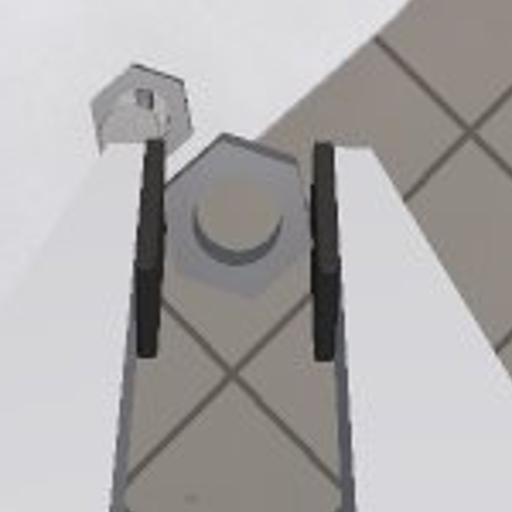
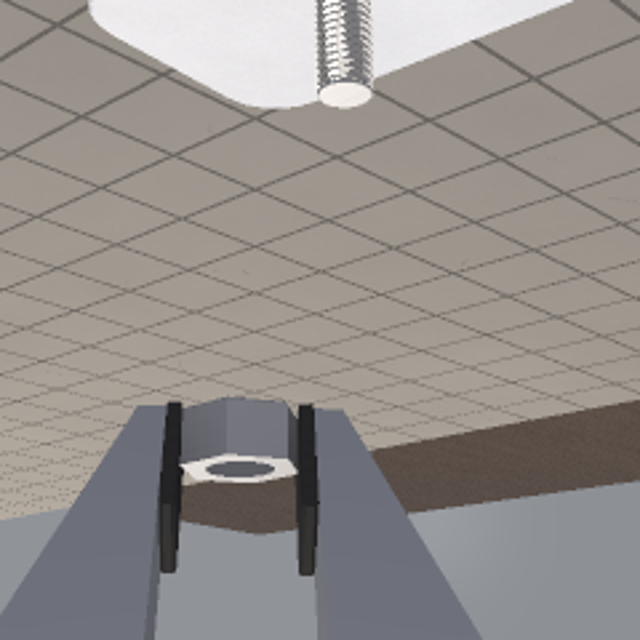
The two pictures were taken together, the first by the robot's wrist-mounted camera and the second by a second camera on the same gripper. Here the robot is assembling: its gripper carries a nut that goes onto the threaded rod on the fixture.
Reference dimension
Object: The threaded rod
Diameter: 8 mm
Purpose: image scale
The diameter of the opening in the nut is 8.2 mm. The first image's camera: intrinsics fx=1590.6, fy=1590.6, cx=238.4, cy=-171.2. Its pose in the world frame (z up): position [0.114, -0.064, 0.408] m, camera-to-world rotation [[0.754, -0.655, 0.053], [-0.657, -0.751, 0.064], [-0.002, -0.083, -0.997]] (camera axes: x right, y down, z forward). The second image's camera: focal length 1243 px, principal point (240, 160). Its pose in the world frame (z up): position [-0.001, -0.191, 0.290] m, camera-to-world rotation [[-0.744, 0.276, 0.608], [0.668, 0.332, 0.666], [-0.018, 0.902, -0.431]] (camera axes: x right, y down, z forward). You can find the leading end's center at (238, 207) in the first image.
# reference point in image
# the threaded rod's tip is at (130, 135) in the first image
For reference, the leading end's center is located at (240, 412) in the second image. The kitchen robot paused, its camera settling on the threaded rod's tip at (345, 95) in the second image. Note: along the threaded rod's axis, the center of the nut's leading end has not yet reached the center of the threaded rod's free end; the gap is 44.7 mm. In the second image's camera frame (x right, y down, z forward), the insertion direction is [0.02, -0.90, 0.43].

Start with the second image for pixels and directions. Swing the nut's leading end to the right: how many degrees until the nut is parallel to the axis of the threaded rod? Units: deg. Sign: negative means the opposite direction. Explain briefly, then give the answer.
Leading end at (240, 412)
10 mm back along its center line: (240, 497)
If it were straight, that would be at (238, 497)
The difference has a component of 1.9 px to the right
At about 8.56 px/mm, that's 1.9 / 8.56 = 0.2 mm
Its back end leans asin(0.2 / 10) = 1° that way, so its leading end points to the left
Final answer: 1
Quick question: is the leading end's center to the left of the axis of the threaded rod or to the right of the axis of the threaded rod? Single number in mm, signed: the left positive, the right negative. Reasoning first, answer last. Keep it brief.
Leading end at (240, 412), threaded rod at (345, 95)
Gap along the axis ≈ 44.7 mm
Pushed straight on, it lands at (245, 87)
Its miss has a component of 99.4 px to the left
Scale that way ≈ 7.33 px/mm
Offset = 99.4 / 7.33 = 13.6 mm
Final answer: 13.6
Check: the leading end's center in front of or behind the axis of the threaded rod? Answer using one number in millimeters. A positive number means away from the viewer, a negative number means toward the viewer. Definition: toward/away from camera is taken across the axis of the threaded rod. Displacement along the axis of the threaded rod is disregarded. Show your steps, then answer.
Leading end at (240, 412), threaded rod at (345, 95)
Gap along the axis ≈ 44.7 mm
Pushed straight on, it lands at (245, 87)
Its miss has a component of 8.6 px toward the viewer
Scale that way ≈ 3.53 px/mm
Offset = 8.6 / 3.53 = 2.4 mm
Final answer: -2.4
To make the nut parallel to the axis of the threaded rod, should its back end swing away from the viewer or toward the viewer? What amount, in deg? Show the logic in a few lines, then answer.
Leading end at (240, 412)
10 mm back along its center line: (240, 497)
If it were straight, that would be at (238, 497)
The difference has a component of 0.4 px toward the viewer
At about 1.64 px/mm, that's 0.4 / 1.64 = 0.2 mm
Its back end leans asin(0.2 / 10) = 1° that way, so its leading end points away from the viewer
Final answer: away, 1°
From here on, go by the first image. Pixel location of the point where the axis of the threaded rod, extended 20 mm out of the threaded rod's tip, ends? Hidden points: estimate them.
(117, 154)
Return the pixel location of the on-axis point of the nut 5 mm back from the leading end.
(237, 217)
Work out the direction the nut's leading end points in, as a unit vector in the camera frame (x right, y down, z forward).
[0.02, 0.06, 1.00]
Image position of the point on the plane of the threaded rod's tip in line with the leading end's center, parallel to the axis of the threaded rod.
(239, 152)
